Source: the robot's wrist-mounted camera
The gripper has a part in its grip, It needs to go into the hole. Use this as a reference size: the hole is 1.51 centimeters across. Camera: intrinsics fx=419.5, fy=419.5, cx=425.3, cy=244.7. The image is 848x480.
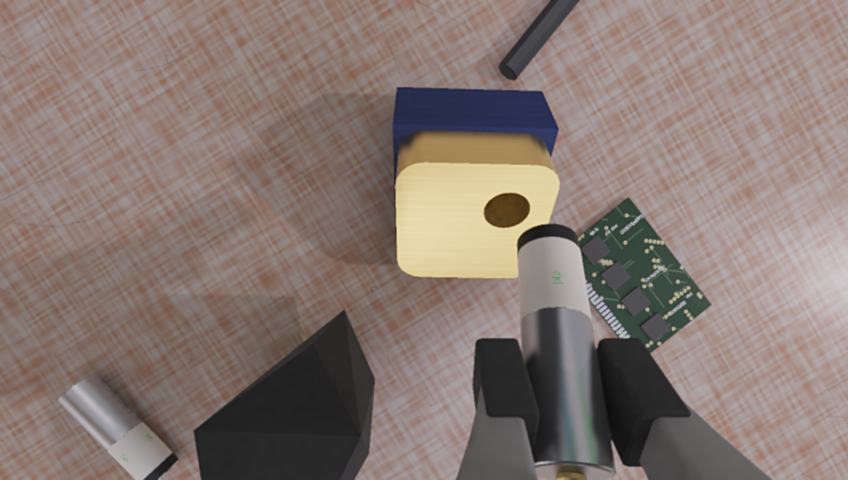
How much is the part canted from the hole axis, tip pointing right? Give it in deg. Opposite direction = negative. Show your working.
Tip at (546,241)
30 mm back along its center line: (559,360)
If it were straight, that would be at (579,352)
The difference has a component of 21.4 px left
At about 5.37 px/mm, that's 21.4 / 5.37 = 4.0 mm
Its back end leans asin(4.0 / 30) = 8° that way, so its tip points right
=> 8
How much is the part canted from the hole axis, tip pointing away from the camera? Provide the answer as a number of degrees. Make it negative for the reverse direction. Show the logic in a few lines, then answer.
Tip at (546,241)
30 mm back along its center line: (559,360)
If it were straight, that would be at (579,352)
The difference has a component of 6.3 px away from the camera
At about 2.61 px/mm, that's 6.3 / 2.61 = 2.4 mm
Its back end leans asin(2.4 / 30) = 5° that way, so its tip points toward the camera
=> -5
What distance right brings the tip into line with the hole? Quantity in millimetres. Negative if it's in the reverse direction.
-8.4
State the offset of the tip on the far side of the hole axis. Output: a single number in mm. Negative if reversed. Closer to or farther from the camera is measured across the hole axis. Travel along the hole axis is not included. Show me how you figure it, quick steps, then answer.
Tip at (546,241), hole at (506,210)
Gap along the axis ≈ 31.0 mm
Pushed straight in, it lands at (525,168)
Its miss has a component of 36.6 px toward the camera
Scale that way ≈ 2.54 px/mm
Offset = 36.6 / 2.54 = 14.4 mm
=> -14.4
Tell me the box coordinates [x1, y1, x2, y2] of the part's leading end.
[516, 222, 577, 259]
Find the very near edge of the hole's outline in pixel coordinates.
(501,193)
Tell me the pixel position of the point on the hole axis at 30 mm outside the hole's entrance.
(521,282)
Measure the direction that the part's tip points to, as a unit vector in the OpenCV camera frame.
[0.10, -0.78, 0.62]
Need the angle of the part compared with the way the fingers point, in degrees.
25 degrees
